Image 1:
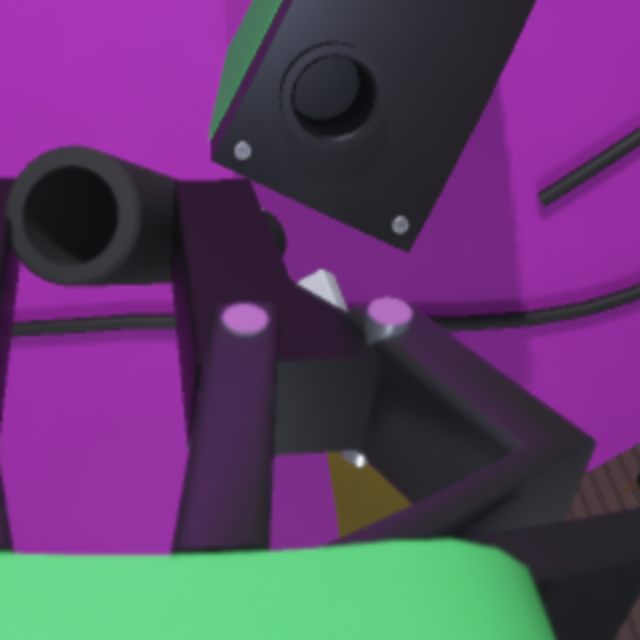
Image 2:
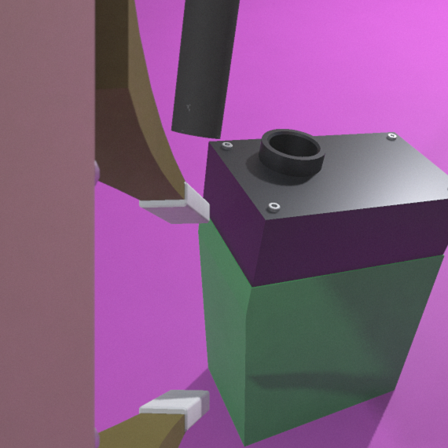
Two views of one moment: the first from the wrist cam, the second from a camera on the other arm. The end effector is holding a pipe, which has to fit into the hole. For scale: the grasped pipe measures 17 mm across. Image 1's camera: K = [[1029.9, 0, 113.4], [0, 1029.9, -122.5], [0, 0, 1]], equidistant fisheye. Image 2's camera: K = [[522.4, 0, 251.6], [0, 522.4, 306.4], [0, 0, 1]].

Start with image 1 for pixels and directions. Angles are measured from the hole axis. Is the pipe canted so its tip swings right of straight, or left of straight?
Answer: Right
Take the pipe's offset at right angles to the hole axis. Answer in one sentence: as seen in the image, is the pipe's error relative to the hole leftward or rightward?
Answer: Its error is leftward.
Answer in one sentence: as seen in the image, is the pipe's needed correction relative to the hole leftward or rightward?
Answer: Its needed correction is rightward.
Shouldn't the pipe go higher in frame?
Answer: Yes
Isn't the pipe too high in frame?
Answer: No
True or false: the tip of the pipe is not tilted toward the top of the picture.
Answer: True
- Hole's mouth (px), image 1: (335, 97)
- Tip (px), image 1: (249, 243)
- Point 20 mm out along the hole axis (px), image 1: (346, 111)
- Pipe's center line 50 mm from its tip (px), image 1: (201, 236)
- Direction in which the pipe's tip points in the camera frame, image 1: [0.30, 0.36, 0.88]
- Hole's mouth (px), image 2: (294, 143)
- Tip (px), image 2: (195, 134)
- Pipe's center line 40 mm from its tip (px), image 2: (212, 3)
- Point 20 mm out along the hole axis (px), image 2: (305, 90)
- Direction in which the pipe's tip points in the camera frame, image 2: [-0.17, 0.92, 0.36]
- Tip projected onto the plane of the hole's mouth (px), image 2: (194, 145)
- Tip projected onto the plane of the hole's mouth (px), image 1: (248, 238)
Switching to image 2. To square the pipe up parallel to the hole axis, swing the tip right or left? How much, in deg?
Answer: 0°
